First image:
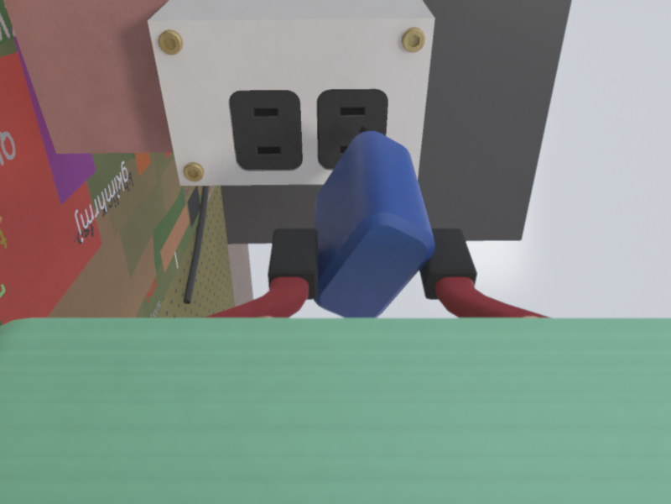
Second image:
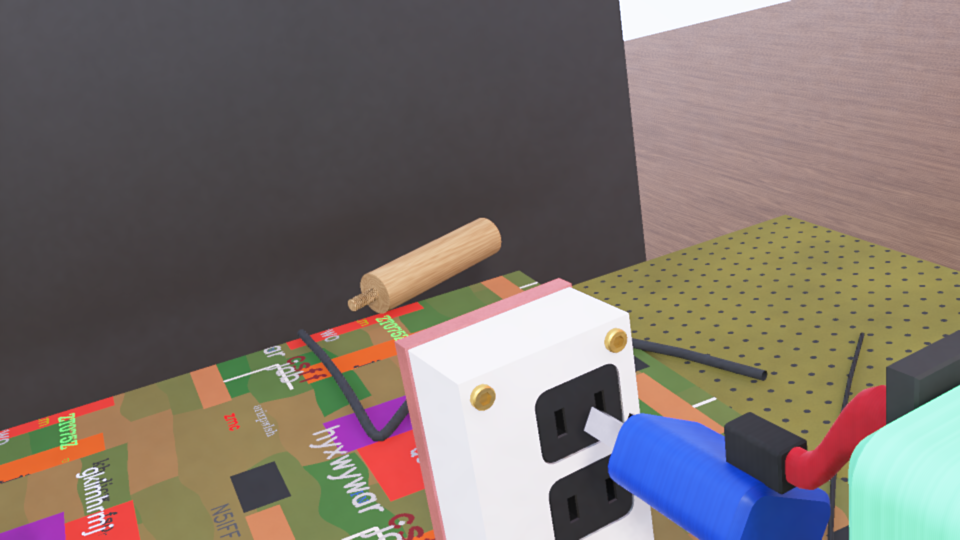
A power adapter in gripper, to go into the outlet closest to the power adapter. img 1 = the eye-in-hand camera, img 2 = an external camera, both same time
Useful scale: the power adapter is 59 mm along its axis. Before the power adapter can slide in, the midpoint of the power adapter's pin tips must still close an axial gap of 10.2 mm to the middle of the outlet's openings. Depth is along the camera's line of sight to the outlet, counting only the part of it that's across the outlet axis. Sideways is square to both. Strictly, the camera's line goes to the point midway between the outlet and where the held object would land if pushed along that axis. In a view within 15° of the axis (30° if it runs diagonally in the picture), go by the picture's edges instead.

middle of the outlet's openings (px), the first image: (351, 131)
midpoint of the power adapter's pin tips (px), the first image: (358, 150)
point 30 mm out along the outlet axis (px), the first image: (357, 178)
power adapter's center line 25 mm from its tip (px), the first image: (363, 193)
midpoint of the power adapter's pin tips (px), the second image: (608, 421)
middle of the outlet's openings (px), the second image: (580, 413)
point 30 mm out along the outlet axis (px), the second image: (655, 459)
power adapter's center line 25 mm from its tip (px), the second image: (674, 461)
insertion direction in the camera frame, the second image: [-0.50, -0.24, 0.83]
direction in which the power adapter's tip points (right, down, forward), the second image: [-0.51, -0.25, 0.83]
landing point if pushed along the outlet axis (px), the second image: (584, 406)
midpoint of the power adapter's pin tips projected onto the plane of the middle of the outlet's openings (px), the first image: (356, 135)

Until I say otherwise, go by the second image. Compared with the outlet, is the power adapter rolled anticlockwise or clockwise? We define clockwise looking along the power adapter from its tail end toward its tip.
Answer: clockwise

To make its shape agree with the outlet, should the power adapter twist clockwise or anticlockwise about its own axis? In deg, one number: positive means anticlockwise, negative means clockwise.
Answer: 30.2

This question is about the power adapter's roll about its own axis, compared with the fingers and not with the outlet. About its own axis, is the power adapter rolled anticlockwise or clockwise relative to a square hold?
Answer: clockwise

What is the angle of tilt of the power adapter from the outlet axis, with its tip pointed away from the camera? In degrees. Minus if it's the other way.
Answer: -0.4

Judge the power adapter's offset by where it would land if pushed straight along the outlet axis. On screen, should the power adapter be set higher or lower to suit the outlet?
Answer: lower

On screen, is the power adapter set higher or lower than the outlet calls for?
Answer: higher
